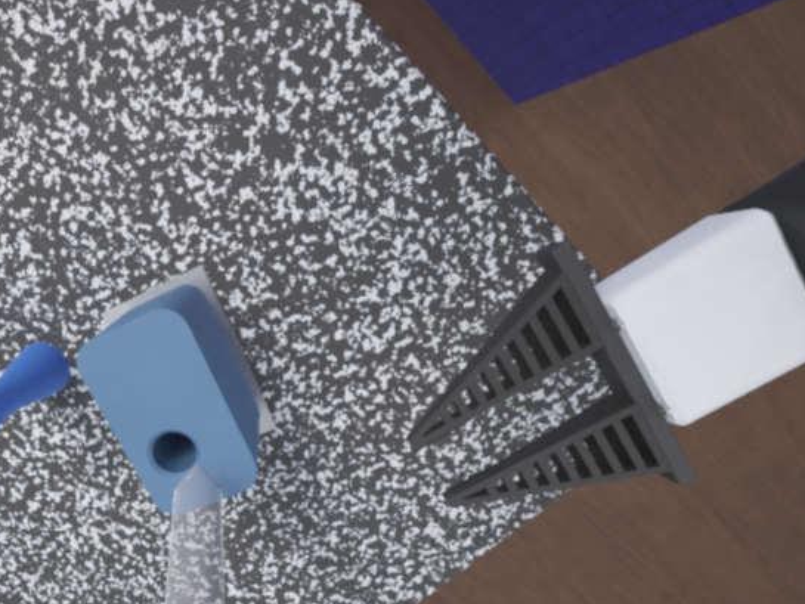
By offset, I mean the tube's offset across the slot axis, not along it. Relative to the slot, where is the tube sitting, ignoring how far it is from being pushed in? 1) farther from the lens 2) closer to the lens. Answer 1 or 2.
2

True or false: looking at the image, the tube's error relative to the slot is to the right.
True

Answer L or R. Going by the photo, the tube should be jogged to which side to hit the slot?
L

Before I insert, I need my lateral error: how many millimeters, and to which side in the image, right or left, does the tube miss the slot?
11.1 mm, right

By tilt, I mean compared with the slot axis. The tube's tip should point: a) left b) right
b

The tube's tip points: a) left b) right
a

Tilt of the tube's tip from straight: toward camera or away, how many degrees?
Toward, 9°

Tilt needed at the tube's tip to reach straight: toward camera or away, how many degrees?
Away, 9°
